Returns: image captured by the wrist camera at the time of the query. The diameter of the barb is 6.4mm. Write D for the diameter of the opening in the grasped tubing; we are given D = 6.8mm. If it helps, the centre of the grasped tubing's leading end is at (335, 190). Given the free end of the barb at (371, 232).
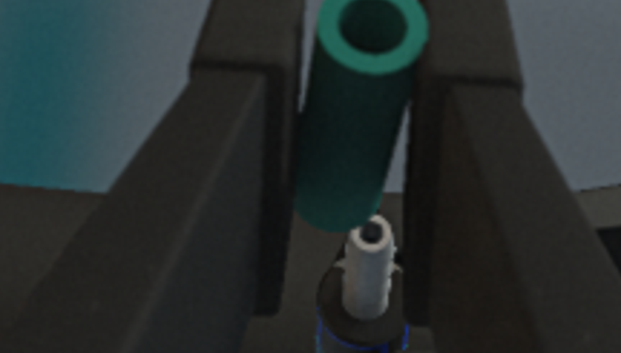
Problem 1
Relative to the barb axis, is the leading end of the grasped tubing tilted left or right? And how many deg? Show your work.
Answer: Leading end at (335, 190)
30 mm back along its center line: (367, 49)
If it were straight, that would be at (341, 45)
The difference has a component of 25.2 px right
At about 10.36 px/mm, that's 25.2 / 10.36 = 2.4 mm
Its tail end leans asin(2.4 / 30) = 5° that way, so its leading end points left
Answer: left, 5°
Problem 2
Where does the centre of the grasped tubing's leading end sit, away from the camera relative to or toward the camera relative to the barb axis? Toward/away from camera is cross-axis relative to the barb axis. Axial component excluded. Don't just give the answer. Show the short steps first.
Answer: Leading end at (335, 190), barb at (371, 232)
Gap along the axis ≈ 19.2 mm
Pushed straight on, it lands at (331, 263)
Its miss has a component of 33.5 px toward the camera
Scale that way ≈ 7.53 px/mm
Offset = 33.5 / 7.53 = 4.4 mm
Answer: toward
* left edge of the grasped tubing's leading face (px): (288, 185)
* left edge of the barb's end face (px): (351, 231)
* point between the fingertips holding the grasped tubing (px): (355, 94)
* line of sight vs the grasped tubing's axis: 27°
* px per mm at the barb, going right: 8.0
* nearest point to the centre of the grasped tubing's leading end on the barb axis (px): (378, 158)
